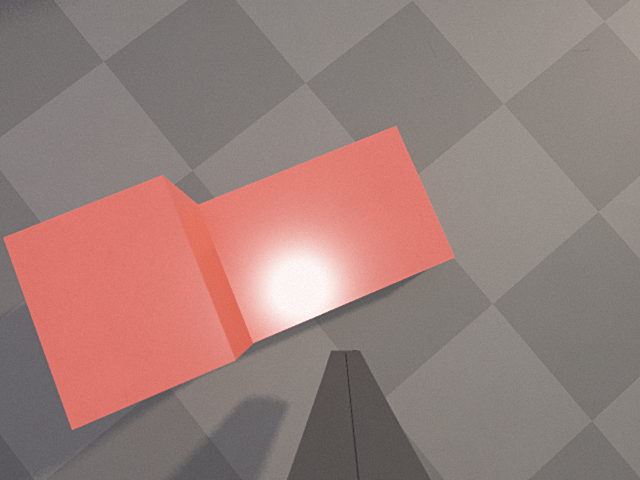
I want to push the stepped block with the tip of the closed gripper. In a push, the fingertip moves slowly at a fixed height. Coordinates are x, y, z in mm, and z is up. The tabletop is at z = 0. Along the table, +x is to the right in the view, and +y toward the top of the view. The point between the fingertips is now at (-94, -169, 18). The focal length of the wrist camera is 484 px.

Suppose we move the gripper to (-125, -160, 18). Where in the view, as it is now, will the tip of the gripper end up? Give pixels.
(220, 320)

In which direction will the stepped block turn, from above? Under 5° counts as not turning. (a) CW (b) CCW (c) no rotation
a

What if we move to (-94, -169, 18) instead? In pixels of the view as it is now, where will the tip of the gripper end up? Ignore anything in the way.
(344, 355)
